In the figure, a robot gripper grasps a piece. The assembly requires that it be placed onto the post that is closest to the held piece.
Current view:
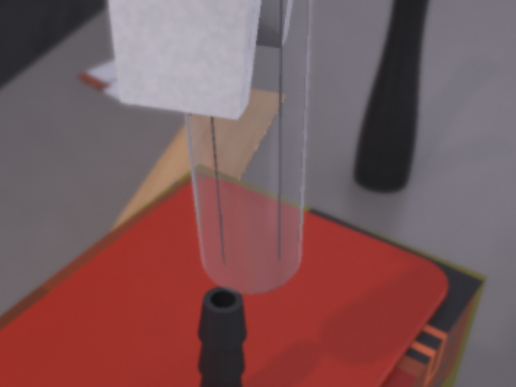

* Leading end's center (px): (251, 254)
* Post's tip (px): (223, 299)
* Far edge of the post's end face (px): (223, 286)
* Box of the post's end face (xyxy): [203, 286, 243, 312]
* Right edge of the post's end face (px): (243, 300)
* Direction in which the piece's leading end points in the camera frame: [0.03, 0.55, 0.84]
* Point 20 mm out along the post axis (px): (225, 179)
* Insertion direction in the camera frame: [-0.04, 0.73, 0.69]
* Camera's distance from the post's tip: 11.8 cm
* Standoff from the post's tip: 9 mm
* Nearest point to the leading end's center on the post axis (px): (224, 246)
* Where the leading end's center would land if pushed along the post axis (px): (248, 307)
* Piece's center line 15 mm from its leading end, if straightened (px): (256, 156)
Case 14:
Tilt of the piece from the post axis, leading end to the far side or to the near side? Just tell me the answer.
Far side
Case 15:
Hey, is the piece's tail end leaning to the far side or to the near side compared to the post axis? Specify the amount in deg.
13 deg to the near side
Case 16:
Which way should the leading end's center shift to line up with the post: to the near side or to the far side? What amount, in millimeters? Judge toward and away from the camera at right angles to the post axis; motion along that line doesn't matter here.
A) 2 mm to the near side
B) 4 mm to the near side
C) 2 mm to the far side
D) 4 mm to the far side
C
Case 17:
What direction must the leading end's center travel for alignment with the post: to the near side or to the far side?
Far side
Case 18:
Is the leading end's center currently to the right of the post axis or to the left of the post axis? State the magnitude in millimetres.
4 mm right
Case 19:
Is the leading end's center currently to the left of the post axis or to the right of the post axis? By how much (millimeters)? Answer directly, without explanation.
4 mm right
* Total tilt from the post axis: 14 deg
